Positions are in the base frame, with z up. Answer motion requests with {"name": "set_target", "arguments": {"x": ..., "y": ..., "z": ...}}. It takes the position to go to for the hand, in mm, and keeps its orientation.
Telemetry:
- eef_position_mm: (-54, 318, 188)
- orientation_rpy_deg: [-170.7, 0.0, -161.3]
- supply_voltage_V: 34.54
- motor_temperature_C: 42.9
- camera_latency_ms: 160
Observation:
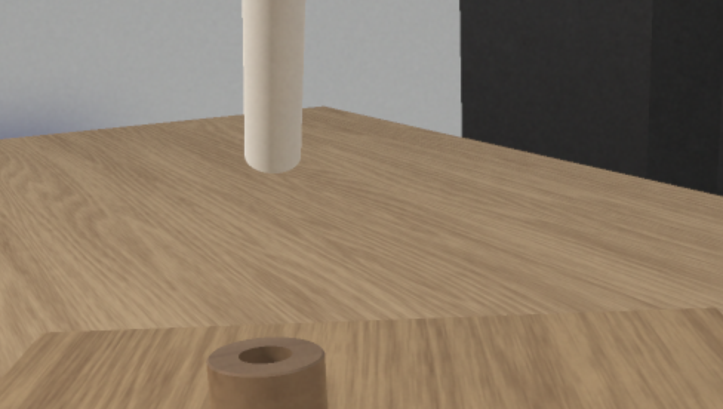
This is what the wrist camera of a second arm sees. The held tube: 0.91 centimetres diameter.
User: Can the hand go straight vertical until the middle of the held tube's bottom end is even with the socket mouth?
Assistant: {"name": "set_target", "arguments": {"x": -54, "y": 318, "z": 152}}
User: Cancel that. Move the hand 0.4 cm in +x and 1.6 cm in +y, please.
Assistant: {"name": "set_target", "arguments": {"x": -50, "y": 334, "z": 188}}
